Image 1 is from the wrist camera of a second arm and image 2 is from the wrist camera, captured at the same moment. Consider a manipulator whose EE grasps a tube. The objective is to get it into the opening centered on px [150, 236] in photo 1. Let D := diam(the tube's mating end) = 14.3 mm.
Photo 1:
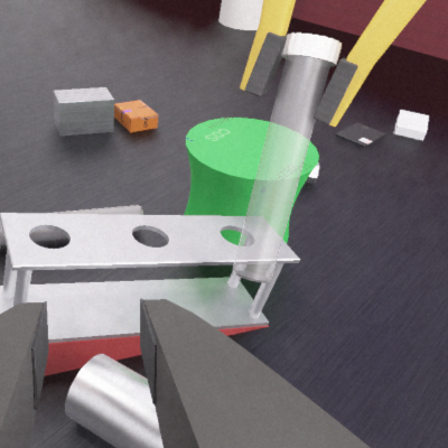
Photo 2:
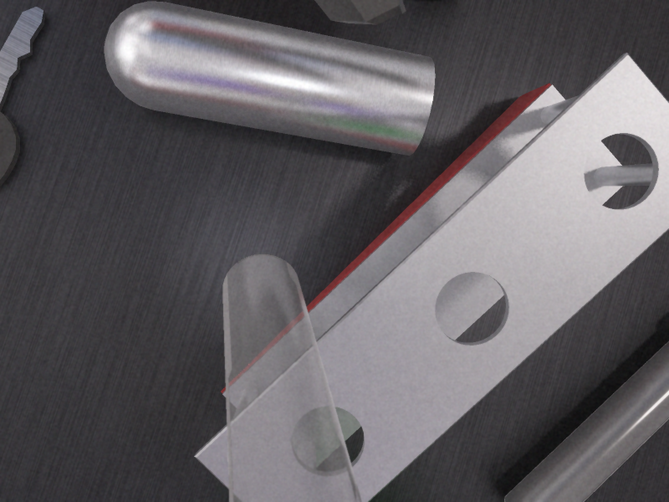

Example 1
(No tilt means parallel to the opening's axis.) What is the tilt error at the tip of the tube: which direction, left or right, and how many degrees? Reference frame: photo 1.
Right, 6°

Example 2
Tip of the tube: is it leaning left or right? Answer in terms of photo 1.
Right.

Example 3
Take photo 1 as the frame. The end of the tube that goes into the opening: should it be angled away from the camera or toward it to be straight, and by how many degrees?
Away from the camera, 20°

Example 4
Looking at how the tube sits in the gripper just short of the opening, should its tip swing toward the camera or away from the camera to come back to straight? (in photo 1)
Its tip should swing 20° away from the camera.

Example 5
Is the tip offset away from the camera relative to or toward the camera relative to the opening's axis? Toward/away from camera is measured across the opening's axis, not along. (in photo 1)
Toward

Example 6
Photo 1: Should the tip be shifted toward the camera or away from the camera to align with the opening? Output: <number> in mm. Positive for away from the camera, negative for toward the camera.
12
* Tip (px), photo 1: (251, 276)
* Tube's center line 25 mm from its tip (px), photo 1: (269, 209)
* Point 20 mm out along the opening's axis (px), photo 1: (163, 192)
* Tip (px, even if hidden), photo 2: (261, 286)
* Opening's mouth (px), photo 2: (472, 308)
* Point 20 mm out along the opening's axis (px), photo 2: (504, 333)
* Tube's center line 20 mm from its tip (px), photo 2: (270, 345)
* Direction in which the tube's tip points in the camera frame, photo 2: [-0.19, -0.42, 0.89]
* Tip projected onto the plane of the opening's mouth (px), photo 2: (263, 281)
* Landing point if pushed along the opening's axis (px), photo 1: (246, 288)
